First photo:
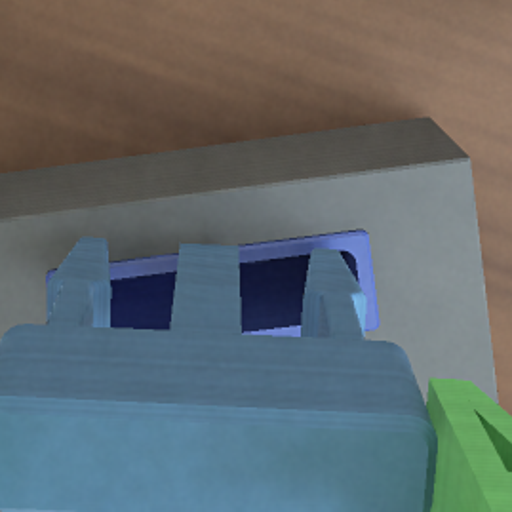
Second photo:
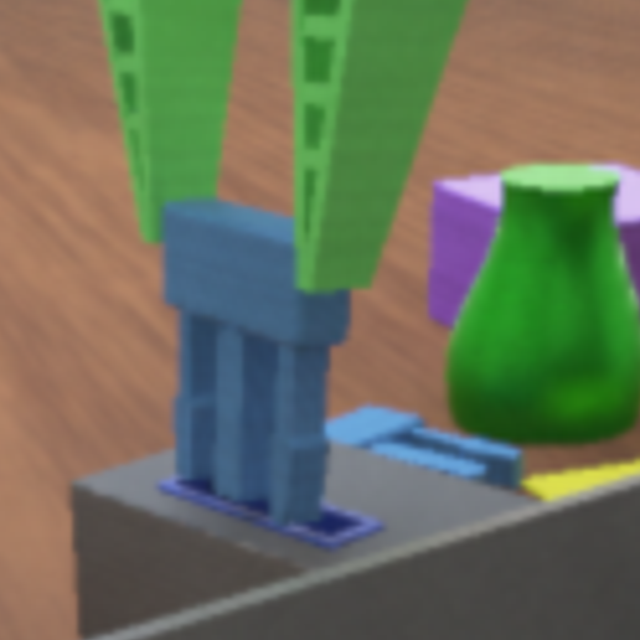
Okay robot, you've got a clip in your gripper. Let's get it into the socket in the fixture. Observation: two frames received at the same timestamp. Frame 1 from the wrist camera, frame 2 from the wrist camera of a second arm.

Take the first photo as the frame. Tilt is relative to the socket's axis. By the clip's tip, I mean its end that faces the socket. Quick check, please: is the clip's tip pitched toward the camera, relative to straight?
Yes

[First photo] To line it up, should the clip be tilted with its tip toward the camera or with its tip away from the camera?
Tilt it 4° with its tip away from the camera.

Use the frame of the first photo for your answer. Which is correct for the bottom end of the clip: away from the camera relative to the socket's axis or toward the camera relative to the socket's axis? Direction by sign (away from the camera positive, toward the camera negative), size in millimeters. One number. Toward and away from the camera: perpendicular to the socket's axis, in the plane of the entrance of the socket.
-4

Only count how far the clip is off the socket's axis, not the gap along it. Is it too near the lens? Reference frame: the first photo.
Yes

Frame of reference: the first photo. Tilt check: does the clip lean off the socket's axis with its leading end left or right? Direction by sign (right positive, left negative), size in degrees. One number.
-1

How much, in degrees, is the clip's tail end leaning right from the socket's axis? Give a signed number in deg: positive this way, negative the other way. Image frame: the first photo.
+1

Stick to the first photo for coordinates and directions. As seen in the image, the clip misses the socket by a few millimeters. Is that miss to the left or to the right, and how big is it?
To the left, 1 mm

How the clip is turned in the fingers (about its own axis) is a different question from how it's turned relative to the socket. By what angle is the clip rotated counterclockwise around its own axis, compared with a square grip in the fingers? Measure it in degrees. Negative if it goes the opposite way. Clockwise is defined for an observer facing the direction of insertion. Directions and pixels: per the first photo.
0

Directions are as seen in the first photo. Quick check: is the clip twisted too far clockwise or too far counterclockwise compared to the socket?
clockwise
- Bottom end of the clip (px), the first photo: (207, 272)
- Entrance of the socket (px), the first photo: (212, 301)
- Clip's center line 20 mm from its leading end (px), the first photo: (204, 345)
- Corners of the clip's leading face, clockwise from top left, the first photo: (78, 236), (340, 249), (335, 307), (76, 295)
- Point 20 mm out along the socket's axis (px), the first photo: (206, 366)
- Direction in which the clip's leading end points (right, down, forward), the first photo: [0.00, -0.18, 0.98]
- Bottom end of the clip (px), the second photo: (246, 496)
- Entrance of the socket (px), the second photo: (266, 502)
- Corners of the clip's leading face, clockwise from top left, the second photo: (174, 474), (212, 468), (323, 519), (282, 526)
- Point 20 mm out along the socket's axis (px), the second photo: (266, 379)
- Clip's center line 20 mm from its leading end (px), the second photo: (250, 370)
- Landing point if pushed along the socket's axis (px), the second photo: (246, 509)
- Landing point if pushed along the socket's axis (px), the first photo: (208, 266)

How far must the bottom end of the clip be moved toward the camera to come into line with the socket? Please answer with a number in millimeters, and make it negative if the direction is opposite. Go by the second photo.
-3

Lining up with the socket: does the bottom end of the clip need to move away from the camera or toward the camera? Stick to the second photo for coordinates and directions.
Away
